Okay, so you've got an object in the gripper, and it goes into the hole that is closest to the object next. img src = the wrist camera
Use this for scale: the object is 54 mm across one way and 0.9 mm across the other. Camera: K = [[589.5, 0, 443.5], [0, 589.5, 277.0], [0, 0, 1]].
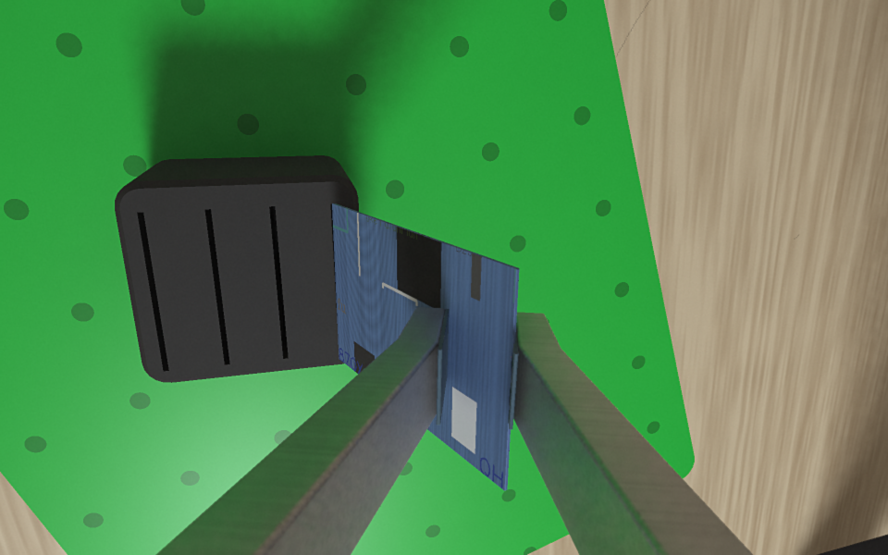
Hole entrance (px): (337, 281)
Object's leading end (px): (336, 284)
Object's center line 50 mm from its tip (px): (420, 333)
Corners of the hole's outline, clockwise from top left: (330, 205), (336, 205), (344, 351), (338, 351)
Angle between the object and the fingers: 40°
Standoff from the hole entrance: 10.0 mm
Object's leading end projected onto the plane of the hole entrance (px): (334, 274)

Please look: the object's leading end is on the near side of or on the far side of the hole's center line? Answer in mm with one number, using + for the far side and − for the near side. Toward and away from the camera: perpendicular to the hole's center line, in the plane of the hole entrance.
-2.7

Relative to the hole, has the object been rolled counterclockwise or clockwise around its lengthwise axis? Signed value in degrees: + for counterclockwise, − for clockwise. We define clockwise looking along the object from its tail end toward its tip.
-1

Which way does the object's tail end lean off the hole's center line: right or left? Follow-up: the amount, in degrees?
Right, 21°
